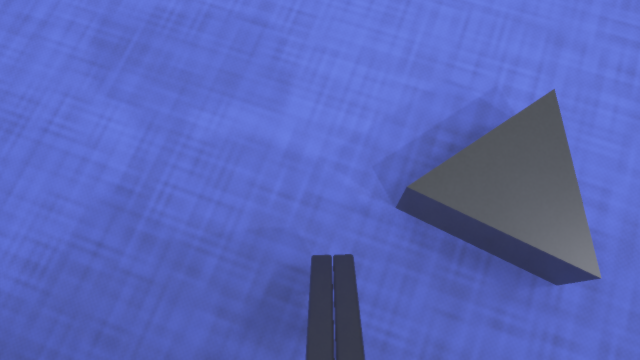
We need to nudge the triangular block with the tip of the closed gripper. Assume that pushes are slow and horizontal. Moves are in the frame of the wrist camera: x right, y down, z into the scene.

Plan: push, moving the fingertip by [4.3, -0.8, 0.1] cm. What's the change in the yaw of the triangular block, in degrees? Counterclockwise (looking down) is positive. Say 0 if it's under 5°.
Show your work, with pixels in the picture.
The push goes from [333, 279] to [512, 244].
In the picture, it goes mostly right.
The center of mass is at [503, 192].
The push's line passes below the center of mass.
Pushing right, below the center of mass, turns it counterclockwise.
Answer: 21
